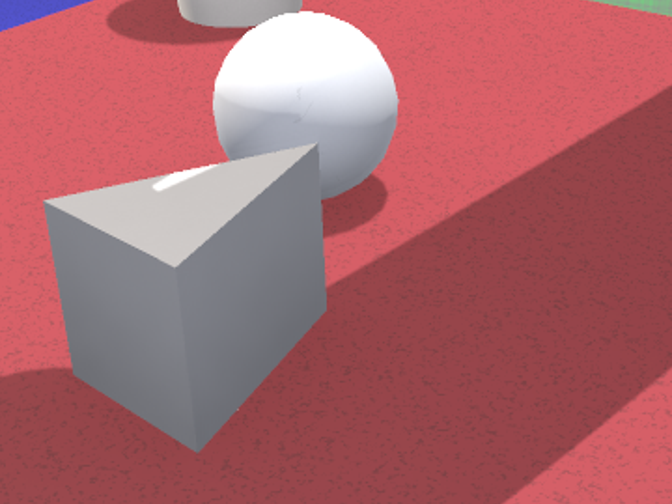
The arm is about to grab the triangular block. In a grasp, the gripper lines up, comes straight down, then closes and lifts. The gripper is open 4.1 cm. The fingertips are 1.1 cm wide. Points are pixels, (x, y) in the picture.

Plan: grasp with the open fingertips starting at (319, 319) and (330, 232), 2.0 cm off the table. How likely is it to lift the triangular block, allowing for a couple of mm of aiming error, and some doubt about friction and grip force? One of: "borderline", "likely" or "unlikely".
likely
